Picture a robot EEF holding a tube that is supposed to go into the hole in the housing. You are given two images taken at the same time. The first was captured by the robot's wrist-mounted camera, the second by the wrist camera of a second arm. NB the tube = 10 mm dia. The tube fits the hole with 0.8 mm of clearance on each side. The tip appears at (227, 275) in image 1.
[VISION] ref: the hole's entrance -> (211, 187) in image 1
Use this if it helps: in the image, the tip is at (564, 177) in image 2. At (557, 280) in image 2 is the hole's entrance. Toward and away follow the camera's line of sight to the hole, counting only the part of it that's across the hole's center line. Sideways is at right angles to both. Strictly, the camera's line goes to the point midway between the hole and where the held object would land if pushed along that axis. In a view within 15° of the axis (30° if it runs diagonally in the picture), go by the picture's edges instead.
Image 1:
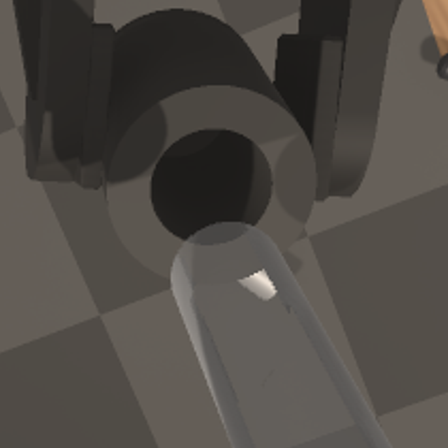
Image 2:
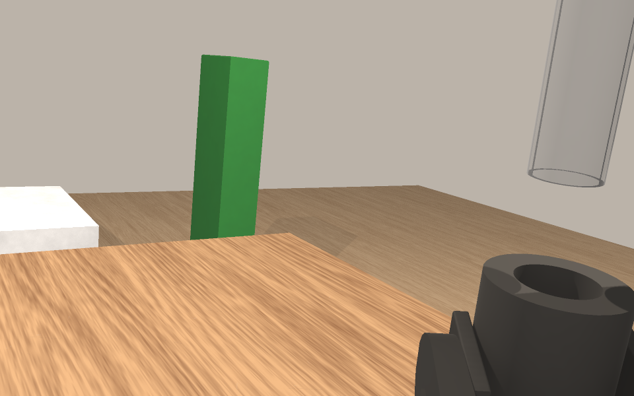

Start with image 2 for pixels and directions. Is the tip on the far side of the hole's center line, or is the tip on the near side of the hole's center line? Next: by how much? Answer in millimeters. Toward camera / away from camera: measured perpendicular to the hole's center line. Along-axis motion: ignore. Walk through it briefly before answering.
Image 2: tip at (564, 177), hole at (557, 280)
Image 1: tip at (227, 275), hole at (211, 187)
Let g be the gap along the axis, d the offset away from image 2's camera, and s the offset to the right in image 2
s ≈ -1.7 mm
In image 2 it looks 13.9 mm out along the axis: 0.94 g + 0.35 d = 13.9
In image 1 it looks -1.8 mm across the axis (right is positive): -0.79 d - 0.61 s = -1.8
Solving: g = 13.5 mm, d = 3.6 mm
Final answer: 3.6 mm to the far side
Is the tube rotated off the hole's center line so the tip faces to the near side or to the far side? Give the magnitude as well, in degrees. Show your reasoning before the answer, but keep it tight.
If it were straight, the tube would be seen about 79° from end-on
It's seen about 78° from end-on
Its tail end leans 79 - 78 = 1° to the near side, so its tip points to the far side
Final answer: 1 degree to the far side
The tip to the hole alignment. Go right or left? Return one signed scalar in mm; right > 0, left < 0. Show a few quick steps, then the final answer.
Tip at (564, 177), hole at (557, 280)
Gap along the axis ≈ 13.5 mm
Pushed straight in, it lands at (546, 269)
Its miss has a component of 13.3 px left
Scale that way ≈ 7.81 px/mm
Offset = 13.3 / 7.81 = 1.7 mm
Final answer: +1.7
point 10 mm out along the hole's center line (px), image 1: (225, 220)
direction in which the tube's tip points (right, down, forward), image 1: [0.03, -0.38, 0.92]
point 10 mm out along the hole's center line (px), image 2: (572, 210)
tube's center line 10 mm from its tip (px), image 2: (579, 103)
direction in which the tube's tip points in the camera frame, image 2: [-0.06, 0.96, 0.29]
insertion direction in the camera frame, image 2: [-0.08, 0.96, 0.27]
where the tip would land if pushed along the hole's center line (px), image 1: (207, 227)
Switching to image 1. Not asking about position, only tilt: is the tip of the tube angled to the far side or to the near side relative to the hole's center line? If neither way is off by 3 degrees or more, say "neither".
neither
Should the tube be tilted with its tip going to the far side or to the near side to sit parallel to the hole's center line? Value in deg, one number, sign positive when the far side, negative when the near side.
0
